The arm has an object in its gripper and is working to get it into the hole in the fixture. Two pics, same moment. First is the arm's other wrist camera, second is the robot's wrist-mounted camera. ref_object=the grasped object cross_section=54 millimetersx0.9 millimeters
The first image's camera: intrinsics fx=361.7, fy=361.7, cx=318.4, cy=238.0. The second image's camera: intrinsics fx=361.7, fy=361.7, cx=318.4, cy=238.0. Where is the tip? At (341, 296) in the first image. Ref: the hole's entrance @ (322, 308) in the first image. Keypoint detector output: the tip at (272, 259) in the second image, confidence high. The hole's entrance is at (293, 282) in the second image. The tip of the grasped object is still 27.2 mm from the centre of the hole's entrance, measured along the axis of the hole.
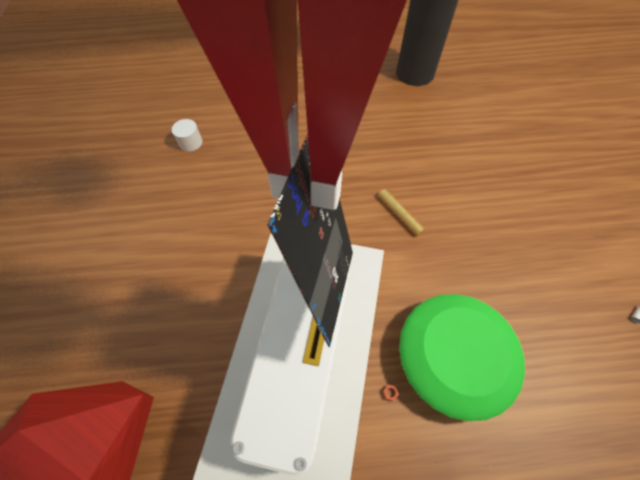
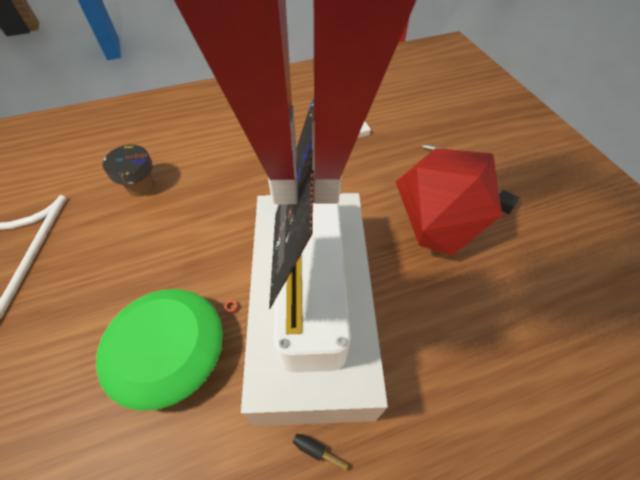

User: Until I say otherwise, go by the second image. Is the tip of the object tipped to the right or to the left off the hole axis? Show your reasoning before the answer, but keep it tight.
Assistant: Tip at (272, 259)
50 mm back along its center line: (291, 213)
If it were straight, that would be at (260, 196)
The difference has a component of 27.5 px to the right
At about 2.44 px/mm, that's 27.5 / 2.44 = 11.3 mm
Its tail end leans asin(11.3 / 50) = 13° that way, so its tip points to the left
Answer: Left
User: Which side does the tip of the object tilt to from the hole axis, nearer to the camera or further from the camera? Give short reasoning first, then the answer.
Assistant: Tip at (272, 259)
50 mm back along its center line: (291, 213)
If it were straight, that would be at (260, 196)
The difference has a component of 17.7 px nearer to the camera
At about 1.86 px/mm, that's 17.7 / 1.86 = 9.5 mm
Its tail end leans asin(9.5 / 50) = 11° that way, so its tip points further from the camera
Answer: Further
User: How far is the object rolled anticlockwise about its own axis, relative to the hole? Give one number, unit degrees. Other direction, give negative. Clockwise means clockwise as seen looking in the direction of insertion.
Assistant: -1
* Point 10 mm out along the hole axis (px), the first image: (322, 303)
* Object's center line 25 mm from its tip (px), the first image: (332, 268)
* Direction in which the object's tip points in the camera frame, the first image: [0.22, 0.63, 0.75]
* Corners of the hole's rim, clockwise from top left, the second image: (291, 243), (296, 243), (296, 328), (291, 328)
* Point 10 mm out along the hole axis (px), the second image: (293, 274)
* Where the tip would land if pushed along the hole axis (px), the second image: (277, 283)
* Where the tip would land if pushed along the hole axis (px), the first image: (339, 311)
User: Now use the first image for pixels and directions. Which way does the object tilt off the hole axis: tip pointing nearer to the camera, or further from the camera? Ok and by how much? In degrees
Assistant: 11° nearer
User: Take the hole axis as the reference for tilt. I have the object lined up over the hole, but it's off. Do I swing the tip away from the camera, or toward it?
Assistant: Away from the camera.
